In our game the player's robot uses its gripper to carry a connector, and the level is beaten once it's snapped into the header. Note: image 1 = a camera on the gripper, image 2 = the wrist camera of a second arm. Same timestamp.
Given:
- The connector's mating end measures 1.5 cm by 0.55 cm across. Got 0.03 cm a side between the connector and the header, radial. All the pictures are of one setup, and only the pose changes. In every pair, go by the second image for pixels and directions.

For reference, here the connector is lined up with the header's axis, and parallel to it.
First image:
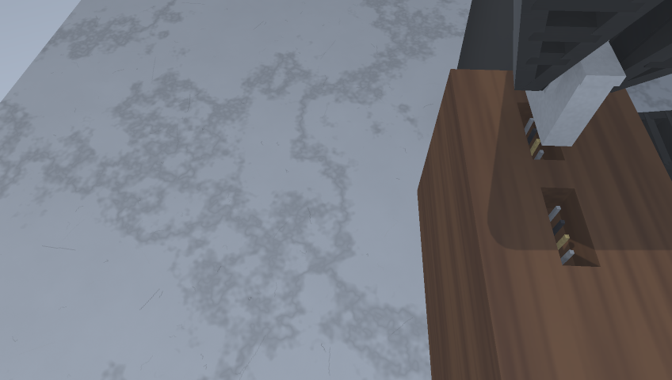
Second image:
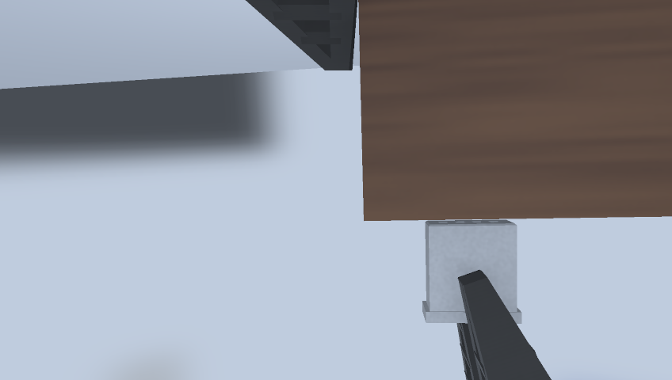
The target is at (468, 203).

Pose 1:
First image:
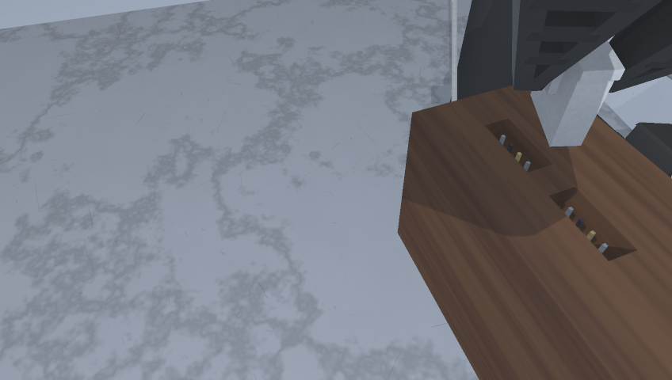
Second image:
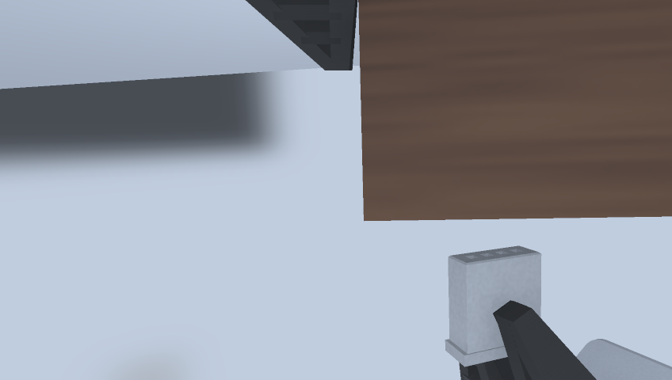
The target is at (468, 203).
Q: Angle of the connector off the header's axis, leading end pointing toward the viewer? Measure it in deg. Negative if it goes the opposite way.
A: 3
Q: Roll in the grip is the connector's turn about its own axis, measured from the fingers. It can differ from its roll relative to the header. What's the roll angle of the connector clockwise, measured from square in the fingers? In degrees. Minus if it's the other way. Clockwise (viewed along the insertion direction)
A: 0
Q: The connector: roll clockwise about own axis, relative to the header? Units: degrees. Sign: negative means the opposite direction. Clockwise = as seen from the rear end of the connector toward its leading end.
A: 22
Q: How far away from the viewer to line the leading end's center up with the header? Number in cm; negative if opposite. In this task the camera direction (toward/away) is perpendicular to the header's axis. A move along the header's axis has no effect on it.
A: 0.19
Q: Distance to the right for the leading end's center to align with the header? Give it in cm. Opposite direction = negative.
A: -0.42
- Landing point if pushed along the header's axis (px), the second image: (494, 204)
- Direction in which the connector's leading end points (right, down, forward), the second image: [-0.05, -0.99, -0.12]

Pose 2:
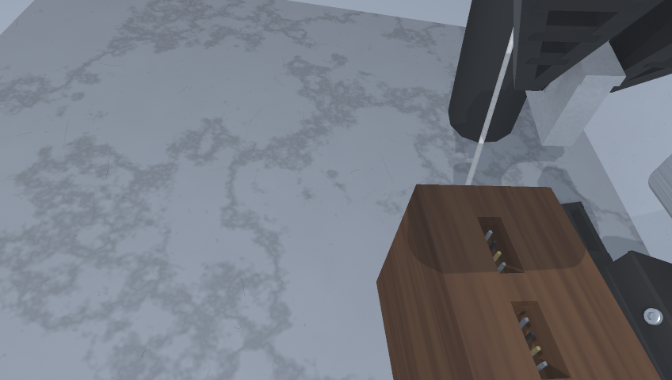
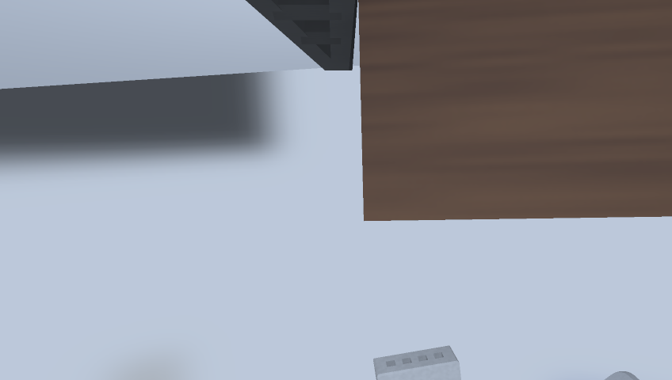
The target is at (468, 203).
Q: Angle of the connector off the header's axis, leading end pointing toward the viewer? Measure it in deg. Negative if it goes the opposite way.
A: 9
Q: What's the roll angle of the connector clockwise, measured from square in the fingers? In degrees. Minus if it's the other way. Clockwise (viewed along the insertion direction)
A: 0
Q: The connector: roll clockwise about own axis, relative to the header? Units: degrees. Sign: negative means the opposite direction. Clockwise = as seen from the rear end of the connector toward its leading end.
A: 8
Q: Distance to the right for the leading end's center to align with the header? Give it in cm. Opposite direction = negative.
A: 1.00
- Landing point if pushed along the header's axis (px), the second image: (411, 204)
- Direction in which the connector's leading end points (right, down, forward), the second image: [-0.16, -0.97, -0.20]

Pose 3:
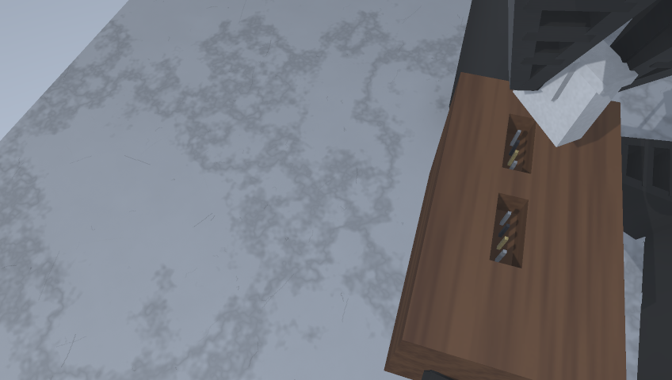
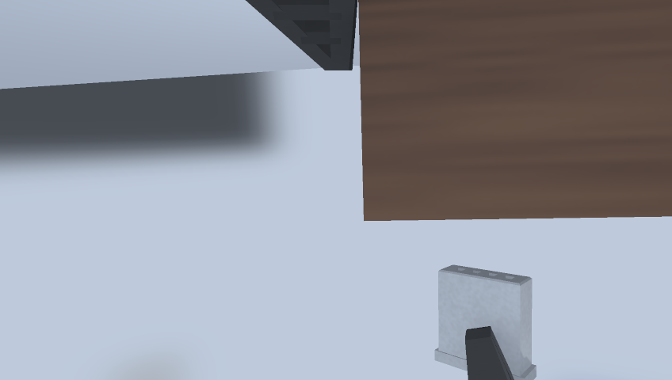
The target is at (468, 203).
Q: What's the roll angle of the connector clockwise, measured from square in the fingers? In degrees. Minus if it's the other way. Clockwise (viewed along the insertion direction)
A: -23
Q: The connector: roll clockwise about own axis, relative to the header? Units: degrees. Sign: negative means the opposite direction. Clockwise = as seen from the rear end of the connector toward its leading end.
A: -38
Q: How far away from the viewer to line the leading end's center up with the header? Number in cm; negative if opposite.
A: 0.03
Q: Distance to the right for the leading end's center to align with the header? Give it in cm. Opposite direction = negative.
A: -0.24
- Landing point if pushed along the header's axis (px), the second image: (482, 203)
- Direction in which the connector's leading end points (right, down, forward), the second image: [-0.02, -1.00, -0.06]
